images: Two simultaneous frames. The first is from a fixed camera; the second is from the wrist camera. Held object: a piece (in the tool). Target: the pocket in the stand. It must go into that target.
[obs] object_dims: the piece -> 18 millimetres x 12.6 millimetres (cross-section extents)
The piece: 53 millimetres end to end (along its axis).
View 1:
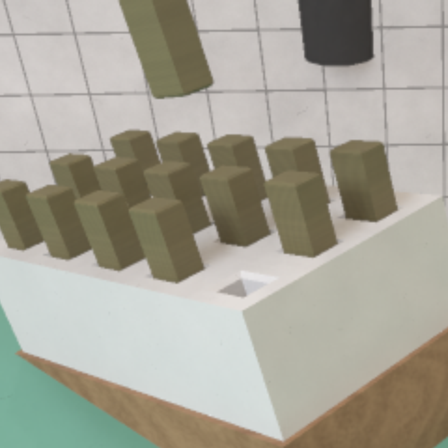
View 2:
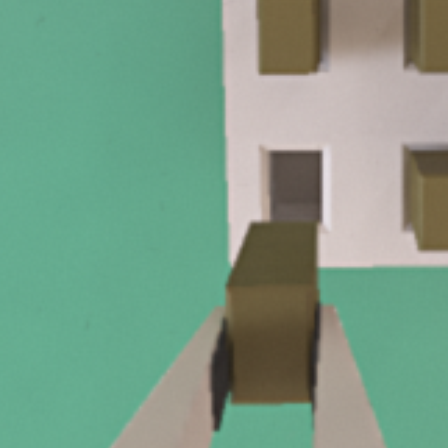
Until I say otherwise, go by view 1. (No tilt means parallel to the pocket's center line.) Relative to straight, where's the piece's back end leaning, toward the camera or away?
It's leaning away from the camera.
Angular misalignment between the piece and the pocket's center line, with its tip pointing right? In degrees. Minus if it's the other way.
1
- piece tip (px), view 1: x=184, y=92
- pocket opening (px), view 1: x=242, y=283
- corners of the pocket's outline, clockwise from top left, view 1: x=212, y=288, x=239, y=273, x=271, y=279, x=244, y=294
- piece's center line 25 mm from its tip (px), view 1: x=156, y=12
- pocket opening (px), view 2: x=295, y=189
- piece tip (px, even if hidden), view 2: x=285, y=266
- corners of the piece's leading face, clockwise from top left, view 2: x=255, y=225, x=313, y=224, x=314, y=307, x=258, y=308
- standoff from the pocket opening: 68.2 mm
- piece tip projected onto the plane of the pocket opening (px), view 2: x=298, y=191
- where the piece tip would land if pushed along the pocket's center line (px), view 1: x=244, y=283
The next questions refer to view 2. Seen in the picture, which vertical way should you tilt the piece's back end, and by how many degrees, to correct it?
Down, 3°
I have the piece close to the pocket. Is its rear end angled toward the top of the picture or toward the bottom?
Top
